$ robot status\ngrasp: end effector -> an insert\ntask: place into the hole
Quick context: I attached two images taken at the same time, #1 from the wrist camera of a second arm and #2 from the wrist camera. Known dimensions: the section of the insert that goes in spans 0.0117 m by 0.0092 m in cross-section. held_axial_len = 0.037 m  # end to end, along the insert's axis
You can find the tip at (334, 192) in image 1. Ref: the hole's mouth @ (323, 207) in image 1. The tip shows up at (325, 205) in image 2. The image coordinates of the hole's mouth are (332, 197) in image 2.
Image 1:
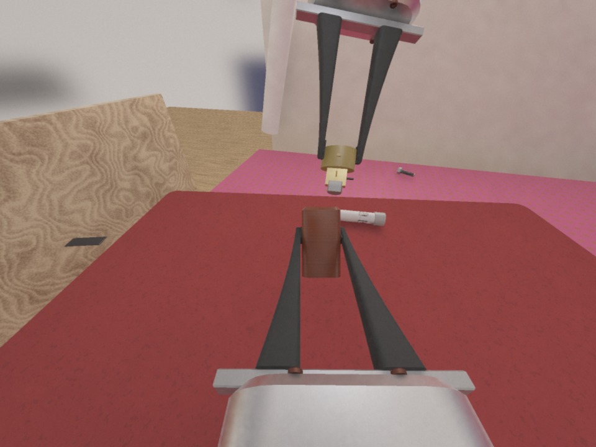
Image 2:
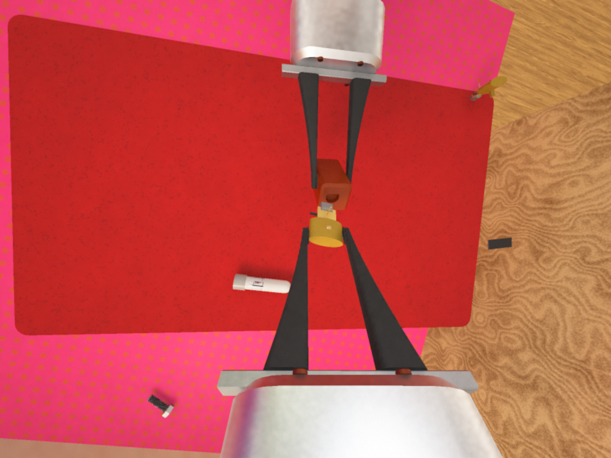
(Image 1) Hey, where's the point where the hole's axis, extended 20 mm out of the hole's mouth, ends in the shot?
(323, 182)
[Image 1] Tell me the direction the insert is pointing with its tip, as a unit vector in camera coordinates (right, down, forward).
[-0.16, 0.97, -0.17]
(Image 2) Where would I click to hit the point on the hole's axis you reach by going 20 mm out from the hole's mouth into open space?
(337, 211)
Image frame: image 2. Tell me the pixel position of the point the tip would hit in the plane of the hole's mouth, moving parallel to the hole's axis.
(323, 197)
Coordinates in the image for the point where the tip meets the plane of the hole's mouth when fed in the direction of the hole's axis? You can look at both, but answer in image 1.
(334, 207)
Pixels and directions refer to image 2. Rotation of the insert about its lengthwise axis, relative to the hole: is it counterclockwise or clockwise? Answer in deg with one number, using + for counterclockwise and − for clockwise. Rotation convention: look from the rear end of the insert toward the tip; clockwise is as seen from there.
-9
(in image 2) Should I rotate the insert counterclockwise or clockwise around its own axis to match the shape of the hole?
counterclockwise
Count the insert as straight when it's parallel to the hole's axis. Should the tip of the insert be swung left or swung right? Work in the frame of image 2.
It should be swung left.
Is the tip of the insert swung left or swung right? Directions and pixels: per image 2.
It's swung right.
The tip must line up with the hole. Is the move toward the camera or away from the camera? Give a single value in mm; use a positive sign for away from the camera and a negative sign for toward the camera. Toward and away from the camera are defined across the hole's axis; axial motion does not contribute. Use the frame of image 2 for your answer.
4
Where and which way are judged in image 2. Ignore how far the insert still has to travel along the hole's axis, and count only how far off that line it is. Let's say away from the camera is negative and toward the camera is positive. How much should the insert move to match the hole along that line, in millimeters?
-4 mm
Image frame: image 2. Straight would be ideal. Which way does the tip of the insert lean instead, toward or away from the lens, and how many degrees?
Toward the lens, 6°
